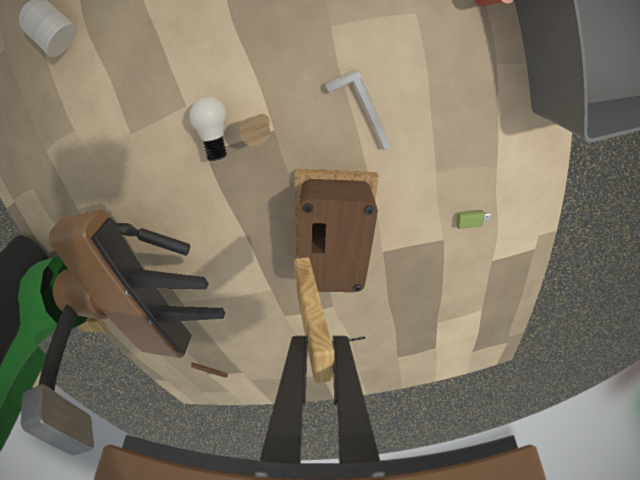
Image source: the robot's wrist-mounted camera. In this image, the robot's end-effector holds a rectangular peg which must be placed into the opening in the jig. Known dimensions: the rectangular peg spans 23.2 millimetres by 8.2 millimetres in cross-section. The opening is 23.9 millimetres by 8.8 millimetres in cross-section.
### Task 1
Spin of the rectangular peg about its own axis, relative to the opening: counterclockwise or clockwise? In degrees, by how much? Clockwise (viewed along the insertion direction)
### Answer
2° counterclockwise
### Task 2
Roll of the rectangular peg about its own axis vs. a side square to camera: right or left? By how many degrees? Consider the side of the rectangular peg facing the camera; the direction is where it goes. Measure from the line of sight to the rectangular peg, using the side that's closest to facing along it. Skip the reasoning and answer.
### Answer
7° right
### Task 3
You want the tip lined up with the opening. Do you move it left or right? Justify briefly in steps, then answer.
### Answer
Tip at (302, 273), opening at (318, 238)
Gap along the axis ≈ 32.1 mm
Pushed straight in, it lands at (304, 239)
Its miss has a component of 13.8 px left
Scale that way ≈ 1.58 px/mm
Offset = 13.8 / 1.58 = 8.7 mm
Answer: Right
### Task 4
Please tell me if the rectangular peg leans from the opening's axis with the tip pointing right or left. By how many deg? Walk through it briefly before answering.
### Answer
Tip at (302, 273)
50 mm back along its center line: (318, 346)
If it were straight, that would be at (297, 350)
The difference has a component of 20.9 px right
At about 2.31 px/mm, that's 20.9 / 2.31 = 9.0 mm
Its rear end leans asin(9.0 / 50) = 10° that way, so its tip points left
Answer: 10° left
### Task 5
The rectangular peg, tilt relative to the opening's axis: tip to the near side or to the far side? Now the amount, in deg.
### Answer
3° to the far side
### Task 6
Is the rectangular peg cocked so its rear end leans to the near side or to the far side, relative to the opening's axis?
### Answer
Near side
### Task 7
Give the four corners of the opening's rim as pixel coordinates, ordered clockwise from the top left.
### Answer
(312, 222), (326, 223), (324, 253), (311, 253)
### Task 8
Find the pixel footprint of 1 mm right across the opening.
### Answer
1.6
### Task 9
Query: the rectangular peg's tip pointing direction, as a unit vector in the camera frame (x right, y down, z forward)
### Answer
[-0.18, -0.54, 0.82]
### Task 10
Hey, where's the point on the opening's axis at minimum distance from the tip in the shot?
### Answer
(318, 273)
